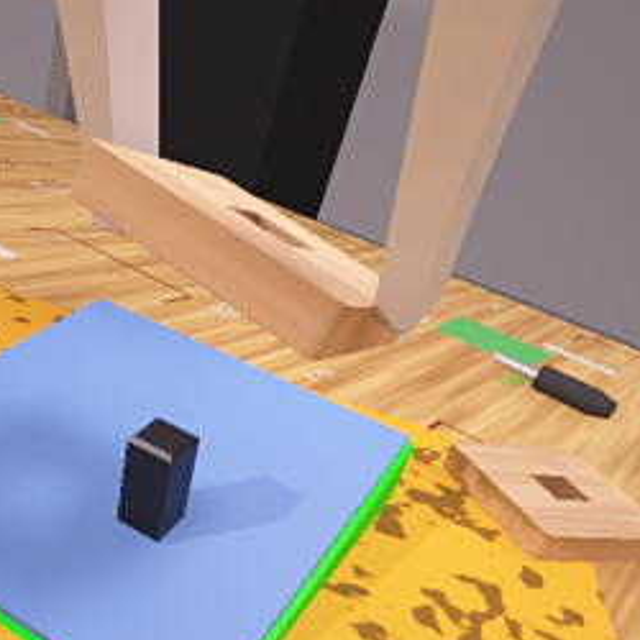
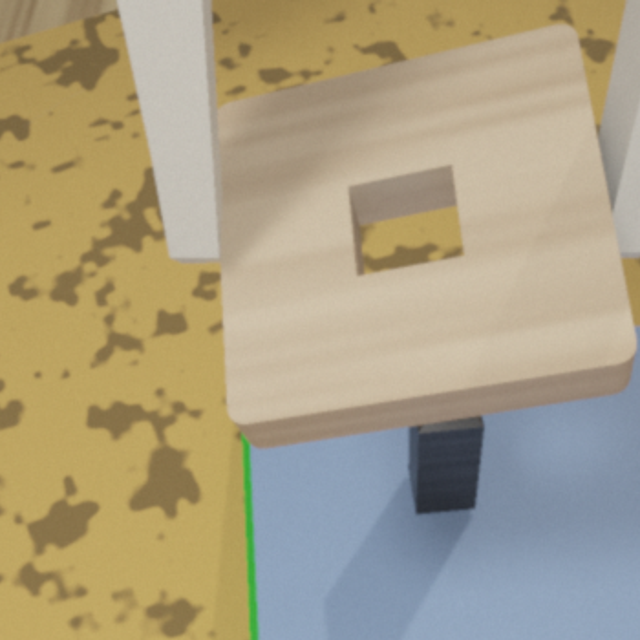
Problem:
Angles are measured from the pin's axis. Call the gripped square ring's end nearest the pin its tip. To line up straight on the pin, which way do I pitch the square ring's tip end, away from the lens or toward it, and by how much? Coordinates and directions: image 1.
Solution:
Away from the lens, 13°

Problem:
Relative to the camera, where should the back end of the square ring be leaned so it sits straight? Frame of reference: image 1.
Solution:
Toward the camera

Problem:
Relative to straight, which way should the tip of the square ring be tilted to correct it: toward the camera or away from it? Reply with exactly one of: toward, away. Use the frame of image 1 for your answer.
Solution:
away

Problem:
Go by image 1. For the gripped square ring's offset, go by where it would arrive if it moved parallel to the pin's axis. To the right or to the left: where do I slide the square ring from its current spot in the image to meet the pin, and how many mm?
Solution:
To the left, 7.9 mm

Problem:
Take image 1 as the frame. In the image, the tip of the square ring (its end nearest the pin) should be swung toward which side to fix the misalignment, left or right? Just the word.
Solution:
right

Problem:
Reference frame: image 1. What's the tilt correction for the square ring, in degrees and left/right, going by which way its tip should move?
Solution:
18° right

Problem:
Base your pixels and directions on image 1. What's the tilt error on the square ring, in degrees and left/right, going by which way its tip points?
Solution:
18° left

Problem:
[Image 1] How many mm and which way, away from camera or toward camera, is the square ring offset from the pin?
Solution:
2.4 mm away from the camera.

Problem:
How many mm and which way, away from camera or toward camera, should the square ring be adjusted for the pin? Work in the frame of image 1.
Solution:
2.4 mm toward the camera.

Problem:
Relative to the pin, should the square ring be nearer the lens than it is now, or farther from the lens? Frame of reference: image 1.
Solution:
Nearer
